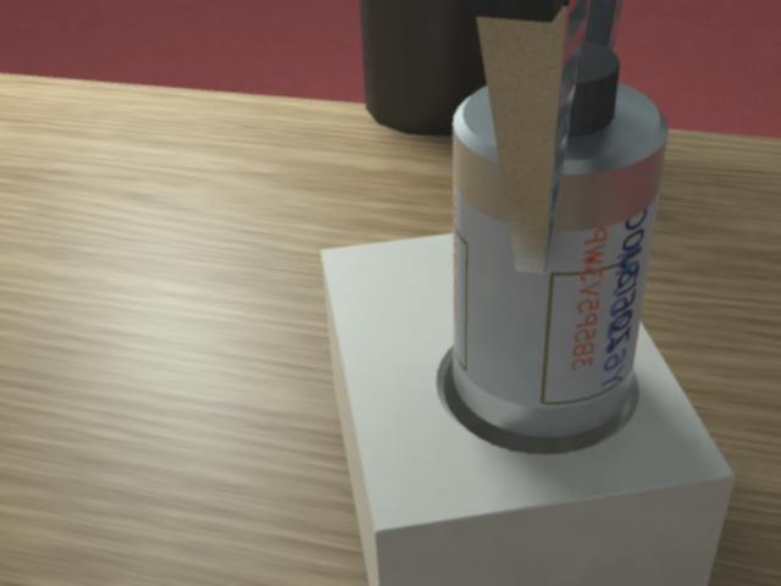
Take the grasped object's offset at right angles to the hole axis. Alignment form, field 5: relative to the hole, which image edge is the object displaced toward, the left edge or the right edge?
Right edge

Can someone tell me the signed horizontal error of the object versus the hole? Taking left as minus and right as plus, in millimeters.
+1 mm
